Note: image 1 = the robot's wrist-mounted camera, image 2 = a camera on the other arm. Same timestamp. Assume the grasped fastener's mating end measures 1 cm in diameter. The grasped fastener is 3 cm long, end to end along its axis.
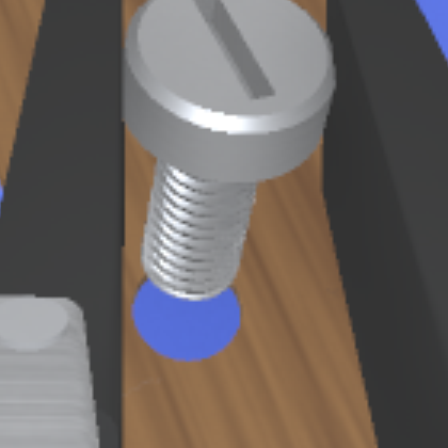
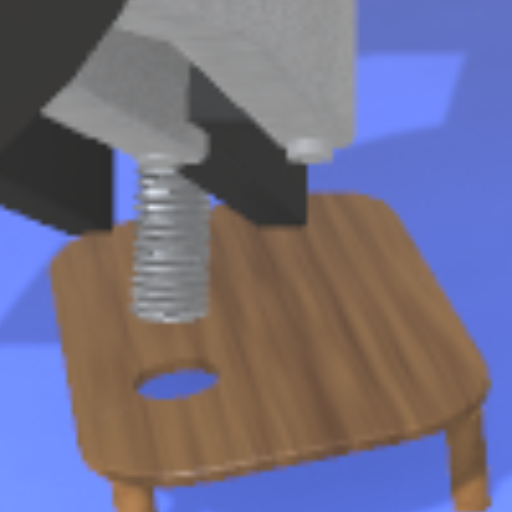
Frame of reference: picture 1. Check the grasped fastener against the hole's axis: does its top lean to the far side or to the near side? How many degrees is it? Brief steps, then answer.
Tip at (188, 261)
30 mm back along its center line: (232, 46)
If it were straight, that would be at (196, 102)
The difference has a component of 63.2 px to the far side
At about 9.81 px/mm, that's 63.2 / 9.81 = 6.4 mm
Its top leans asin(6.4 / 30) = 12° that way, so its tip points to the near side
So: far side, 12°
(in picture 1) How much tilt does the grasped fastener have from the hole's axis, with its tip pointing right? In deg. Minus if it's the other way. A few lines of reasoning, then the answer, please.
Tip at (188, 261)
30 mm back along its center line: (232, 46)
If it were straight, that would be at (196, 102)
The difference has a component of 34.4 px right
At about 11.5 px/mm, that's 34.4 / 11.5 = 3.0 mm
Its top leans asin(3.0 / 30) = 6° that way, so its tip points left
So: -6
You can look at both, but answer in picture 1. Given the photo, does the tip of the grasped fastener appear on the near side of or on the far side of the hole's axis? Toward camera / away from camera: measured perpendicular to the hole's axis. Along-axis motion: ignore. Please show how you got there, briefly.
Picture 1: tip at (188, 261), hole at (186, 308)
Picture 2: tip at (169, 313), hole at (177, 378)
Let g be the gap along the axis, d the offset away from picture 1's camera, and s the offset to the right in picture 1
s ≈ 0.0 mm
In picture 1 it looks 4.4 mm out along the axis: 0.42 g + 0.91 d = 4.4
In picture 2 it looks 8.5 mm out along the axis: 0.9 g + 0.41 d - 0.16 s = 8.5
Solving: g = 9.2 mm, d = 0.6 mm
So: far side
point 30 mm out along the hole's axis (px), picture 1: (193, 162)
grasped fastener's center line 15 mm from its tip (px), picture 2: (173, 200)
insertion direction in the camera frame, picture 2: [0.04, 0.93, 0.36]
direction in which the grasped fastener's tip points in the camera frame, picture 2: [-0.08, 0.98, 0.16]
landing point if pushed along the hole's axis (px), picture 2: (178, 376)
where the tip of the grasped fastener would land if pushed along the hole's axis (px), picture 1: (186, 302)
